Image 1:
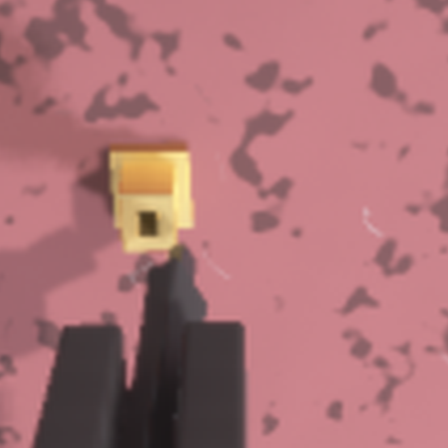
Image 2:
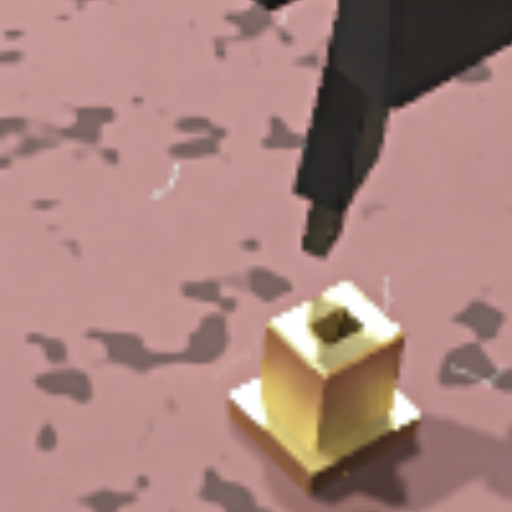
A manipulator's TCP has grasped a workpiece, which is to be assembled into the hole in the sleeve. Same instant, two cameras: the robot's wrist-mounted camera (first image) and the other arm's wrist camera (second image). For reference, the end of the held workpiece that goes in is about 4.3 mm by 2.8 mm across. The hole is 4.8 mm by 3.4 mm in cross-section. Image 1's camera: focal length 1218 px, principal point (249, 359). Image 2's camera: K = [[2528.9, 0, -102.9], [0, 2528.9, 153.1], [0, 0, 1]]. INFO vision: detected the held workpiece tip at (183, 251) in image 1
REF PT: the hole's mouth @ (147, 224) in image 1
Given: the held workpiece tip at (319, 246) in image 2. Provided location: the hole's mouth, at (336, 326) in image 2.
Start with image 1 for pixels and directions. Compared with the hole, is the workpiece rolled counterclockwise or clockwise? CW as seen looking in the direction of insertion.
counterclockwise

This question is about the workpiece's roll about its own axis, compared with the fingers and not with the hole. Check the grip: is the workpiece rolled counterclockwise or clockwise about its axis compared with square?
counterclockwise

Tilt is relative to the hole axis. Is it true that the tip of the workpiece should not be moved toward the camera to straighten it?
Yes

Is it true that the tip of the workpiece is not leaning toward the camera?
No

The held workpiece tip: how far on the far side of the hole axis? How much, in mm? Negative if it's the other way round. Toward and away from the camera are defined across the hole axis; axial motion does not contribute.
+1.4

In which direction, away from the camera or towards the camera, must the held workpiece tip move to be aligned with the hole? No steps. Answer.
towards

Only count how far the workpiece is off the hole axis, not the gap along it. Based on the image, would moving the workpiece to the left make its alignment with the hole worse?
No

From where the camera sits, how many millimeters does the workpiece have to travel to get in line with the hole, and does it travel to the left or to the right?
6.2 mm, to the left

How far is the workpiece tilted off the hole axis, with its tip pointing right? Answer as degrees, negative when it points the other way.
+3

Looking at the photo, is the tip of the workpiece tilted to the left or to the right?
To the right.
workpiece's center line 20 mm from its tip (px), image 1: (172, 325)
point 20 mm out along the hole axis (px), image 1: (139, 291)
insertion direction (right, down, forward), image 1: [-0.01, -0.59, 0.81]
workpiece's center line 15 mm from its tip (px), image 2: (344, 138)
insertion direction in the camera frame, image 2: [0.01, 0.74, 0.68]
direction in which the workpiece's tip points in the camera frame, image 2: [-0.04, 0.71, 0.70]
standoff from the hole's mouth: 5.0 mm
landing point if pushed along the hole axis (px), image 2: (315, 281)
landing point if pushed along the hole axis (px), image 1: (184, 235)

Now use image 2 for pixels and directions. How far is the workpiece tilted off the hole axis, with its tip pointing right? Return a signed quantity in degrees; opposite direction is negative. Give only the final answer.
-3

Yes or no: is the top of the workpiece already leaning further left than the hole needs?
no
